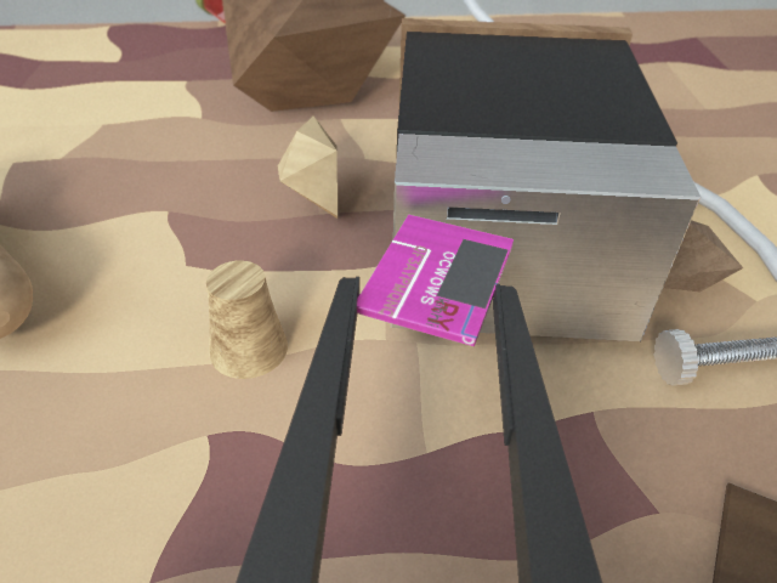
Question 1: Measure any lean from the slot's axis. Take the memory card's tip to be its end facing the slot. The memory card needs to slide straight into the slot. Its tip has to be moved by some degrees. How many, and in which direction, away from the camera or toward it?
3.9 degrees, toward the camera.
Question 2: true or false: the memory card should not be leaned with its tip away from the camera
true
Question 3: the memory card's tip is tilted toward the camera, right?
no
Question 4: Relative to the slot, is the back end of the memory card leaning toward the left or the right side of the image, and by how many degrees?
Toward the left side, 16.8 degrees
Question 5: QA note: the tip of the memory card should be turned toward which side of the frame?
Left
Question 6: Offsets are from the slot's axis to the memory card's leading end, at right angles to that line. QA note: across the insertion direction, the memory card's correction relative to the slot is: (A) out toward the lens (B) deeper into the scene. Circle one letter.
B
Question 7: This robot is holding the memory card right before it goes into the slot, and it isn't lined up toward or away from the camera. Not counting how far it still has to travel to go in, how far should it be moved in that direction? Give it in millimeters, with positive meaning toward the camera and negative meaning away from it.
-1.5 mm
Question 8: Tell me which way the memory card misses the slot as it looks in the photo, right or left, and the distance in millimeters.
Left, 9.7 millimeters
